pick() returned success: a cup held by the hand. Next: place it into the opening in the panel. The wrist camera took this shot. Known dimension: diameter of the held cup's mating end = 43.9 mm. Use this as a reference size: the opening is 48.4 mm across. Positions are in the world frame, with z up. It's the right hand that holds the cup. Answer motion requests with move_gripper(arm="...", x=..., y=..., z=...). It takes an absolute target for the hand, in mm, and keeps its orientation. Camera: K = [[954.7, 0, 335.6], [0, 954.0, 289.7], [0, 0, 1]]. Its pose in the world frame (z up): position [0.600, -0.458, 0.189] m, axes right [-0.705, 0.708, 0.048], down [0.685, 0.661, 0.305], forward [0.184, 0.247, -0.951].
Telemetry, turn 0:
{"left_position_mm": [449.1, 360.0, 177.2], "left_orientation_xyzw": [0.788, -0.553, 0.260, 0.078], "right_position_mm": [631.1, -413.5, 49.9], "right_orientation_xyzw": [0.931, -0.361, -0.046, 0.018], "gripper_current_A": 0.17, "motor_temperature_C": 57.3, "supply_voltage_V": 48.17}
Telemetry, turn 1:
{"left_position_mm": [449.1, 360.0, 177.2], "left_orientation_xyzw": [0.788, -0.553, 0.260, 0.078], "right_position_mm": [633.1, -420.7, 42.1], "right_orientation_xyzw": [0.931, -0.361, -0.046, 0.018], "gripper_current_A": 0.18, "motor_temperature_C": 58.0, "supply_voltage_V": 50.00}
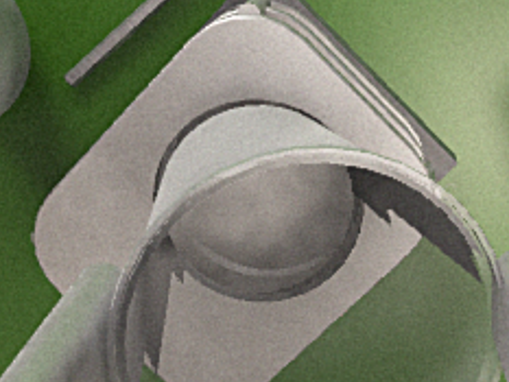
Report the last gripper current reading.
0.18 A
